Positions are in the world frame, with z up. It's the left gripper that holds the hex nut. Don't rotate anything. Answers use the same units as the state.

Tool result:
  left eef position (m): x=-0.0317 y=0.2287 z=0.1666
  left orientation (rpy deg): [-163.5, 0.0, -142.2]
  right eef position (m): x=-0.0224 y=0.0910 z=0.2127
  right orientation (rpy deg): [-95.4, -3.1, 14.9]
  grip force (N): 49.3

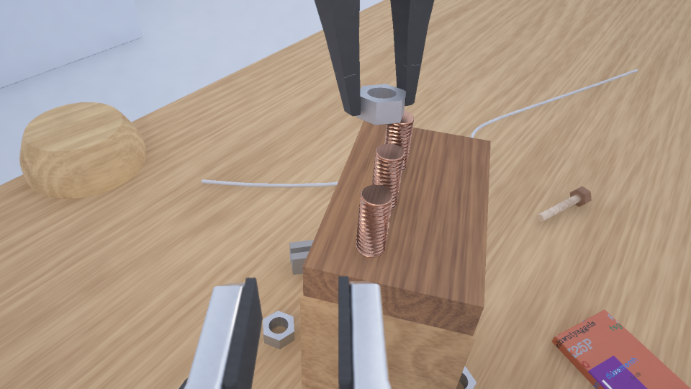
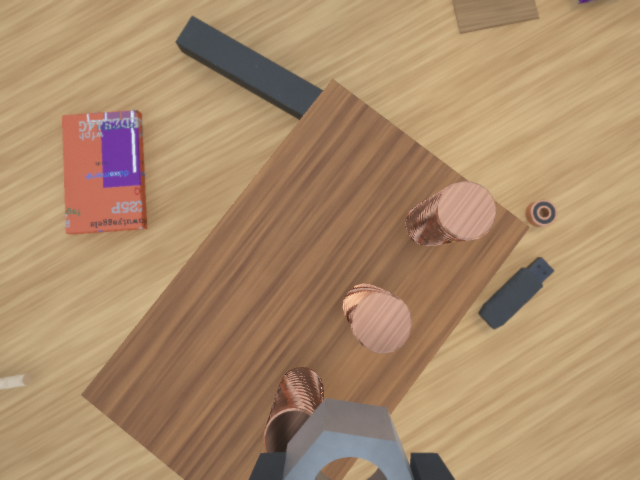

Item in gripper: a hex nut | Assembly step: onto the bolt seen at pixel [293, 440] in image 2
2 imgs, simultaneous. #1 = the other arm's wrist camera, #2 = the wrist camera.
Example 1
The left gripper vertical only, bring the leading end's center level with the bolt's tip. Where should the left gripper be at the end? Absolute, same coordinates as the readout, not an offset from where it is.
x=-0.0317 y=0.2287 z=0.1646

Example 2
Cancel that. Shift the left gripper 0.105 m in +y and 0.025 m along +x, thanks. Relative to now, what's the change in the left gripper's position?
x=0.0250 y=0.1050 z=0.0000
